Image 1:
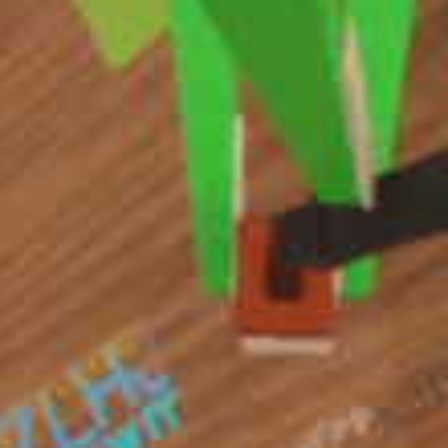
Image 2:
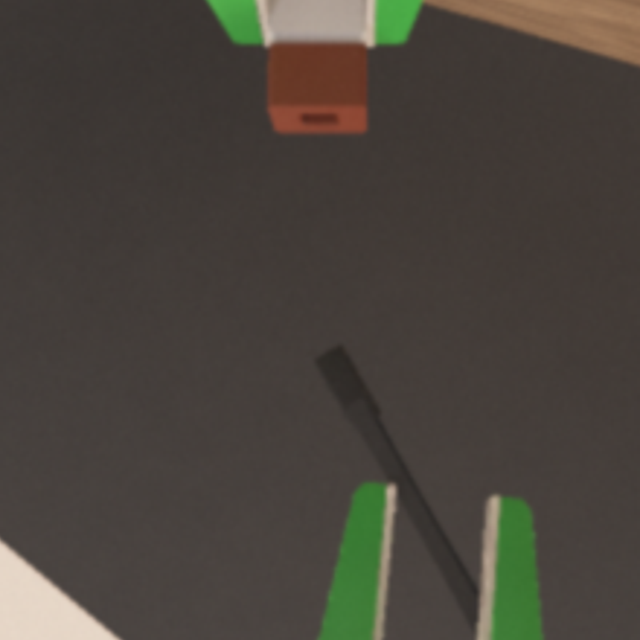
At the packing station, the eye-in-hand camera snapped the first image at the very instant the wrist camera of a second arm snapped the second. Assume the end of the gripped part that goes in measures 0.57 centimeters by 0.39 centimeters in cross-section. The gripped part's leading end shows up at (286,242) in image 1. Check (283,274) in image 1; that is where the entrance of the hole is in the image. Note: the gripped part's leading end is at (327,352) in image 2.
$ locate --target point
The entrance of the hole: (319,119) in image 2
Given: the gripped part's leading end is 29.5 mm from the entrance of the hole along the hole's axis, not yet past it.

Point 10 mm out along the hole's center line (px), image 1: (281,259)
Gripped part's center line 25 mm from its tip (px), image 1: (421,200)
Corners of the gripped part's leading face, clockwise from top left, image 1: (268,214), (301,216), (304,271), (271,269)
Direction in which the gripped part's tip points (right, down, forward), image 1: [-0.59, 0.02, 0.80]
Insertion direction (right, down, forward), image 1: [-0.11, 0.02, 0.99]
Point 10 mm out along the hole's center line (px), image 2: (319,197)
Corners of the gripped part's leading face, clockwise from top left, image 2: (311,360), (339,344), (343,344), (316,359)
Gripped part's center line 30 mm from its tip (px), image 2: (448,562)
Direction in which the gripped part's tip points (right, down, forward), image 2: [-0.50, -0.86, 0.08]
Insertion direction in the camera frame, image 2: [0.00, -1.00, 0.09]
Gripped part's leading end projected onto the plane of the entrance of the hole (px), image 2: (328,122)
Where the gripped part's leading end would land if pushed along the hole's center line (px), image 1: (292,288)

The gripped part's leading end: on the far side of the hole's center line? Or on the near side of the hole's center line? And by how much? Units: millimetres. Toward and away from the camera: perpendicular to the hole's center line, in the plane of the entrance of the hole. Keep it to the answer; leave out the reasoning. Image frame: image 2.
Far side, 2 mm

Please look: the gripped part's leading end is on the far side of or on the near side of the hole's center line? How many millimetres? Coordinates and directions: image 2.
Far side, 2 mm

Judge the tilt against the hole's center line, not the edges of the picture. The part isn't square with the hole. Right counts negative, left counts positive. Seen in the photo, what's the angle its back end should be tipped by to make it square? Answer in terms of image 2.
30°

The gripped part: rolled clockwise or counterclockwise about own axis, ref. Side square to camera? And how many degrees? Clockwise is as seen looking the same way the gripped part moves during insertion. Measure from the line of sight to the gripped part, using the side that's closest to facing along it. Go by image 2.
Can't tell exactly from this view: probably between 1° counterclockwise and 32° counterclockwise. I'd look again from closer, or from another side.

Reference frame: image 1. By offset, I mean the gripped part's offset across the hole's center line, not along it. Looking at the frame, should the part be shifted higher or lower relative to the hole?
Higher

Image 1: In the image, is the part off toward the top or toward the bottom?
Bottom
